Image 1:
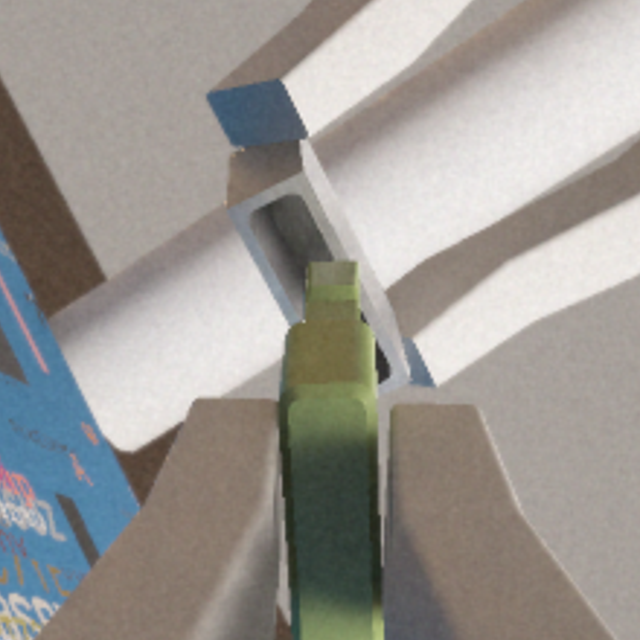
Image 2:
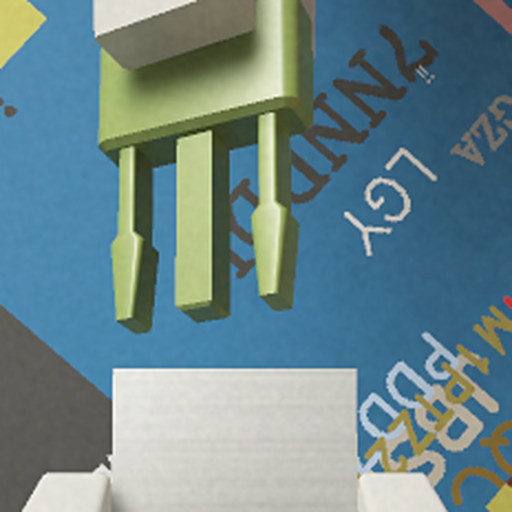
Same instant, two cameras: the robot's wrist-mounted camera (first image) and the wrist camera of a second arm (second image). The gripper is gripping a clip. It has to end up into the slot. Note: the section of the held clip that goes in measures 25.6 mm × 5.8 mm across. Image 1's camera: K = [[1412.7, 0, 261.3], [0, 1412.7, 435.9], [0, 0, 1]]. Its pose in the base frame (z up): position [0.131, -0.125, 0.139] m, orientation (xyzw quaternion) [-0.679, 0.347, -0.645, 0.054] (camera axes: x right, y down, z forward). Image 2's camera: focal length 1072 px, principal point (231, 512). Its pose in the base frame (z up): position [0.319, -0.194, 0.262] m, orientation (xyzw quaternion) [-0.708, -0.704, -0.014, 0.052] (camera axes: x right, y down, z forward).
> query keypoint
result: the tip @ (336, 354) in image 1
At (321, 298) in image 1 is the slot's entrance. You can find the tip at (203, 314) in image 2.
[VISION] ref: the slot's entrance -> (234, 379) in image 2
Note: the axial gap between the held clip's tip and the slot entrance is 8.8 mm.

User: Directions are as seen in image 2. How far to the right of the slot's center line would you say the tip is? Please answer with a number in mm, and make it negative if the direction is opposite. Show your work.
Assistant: Tip at (203, 314), slot at (234, 379)
Gap along the axis ≈ 8.8 mm
Pushed straight in, it lands at (202, 380)
Its miss has a component of 31.6 px left
Scale that way ≈ 7.75 px/mm
Offset = 31.6 / 7.75 = 4.1 mm
So: -4.1
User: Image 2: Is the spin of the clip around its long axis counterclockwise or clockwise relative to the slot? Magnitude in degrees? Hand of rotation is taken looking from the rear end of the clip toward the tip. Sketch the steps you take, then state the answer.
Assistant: Across its tip, its midline runs from (125, 327) to (285, 300)
Matched to the slot, that would run from (114, 314) to (291, 314)
So it's rolled about 24° clockwise
So: clockwise, 24 degrees
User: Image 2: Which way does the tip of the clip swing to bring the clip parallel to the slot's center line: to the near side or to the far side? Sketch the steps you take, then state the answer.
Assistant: Tip at (203, 314)
30 mm back along its center line: (204, 105)
If it were straight, that would be at (203, 97)
The difference has a component of 8.0 px to the far side
At about 3.74 px/mm, that's 8.0 / 3.74 = 2.1 mm
Its rear end leans asin(2.1 / 30) = 4° that way, so its tip points to the near side
So: far side
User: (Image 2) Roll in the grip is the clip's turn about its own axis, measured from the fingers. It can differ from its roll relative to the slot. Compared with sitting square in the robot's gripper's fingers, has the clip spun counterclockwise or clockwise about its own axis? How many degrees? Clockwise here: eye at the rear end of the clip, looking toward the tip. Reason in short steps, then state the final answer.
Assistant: Across its tip, its midline runs from (125, 327) to (285, 300)
Square in the fingers, that would run from (128, 329) to (283, 298)
So it's rolled about 4° counterclockwise
So: counterclockwise, 4 degrees
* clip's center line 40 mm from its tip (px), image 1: (332, 528)
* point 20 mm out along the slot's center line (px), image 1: (329, 359)
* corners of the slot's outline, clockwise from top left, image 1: (243, 215), (297, 188), (395, 376), (343, 400)
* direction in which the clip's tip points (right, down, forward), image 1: [0.06, -0.45, 0.89]
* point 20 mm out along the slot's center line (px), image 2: (234, 230)
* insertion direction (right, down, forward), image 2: [0.00, 0.99, -0.12]
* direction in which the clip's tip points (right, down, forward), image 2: [0.00, 0.98, -0.19]
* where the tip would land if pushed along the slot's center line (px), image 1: (333, 327)
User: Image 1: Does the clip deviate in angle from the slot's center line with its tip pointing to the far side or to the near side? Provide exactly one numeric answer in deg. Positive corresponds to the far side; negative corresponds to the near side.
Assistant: -1
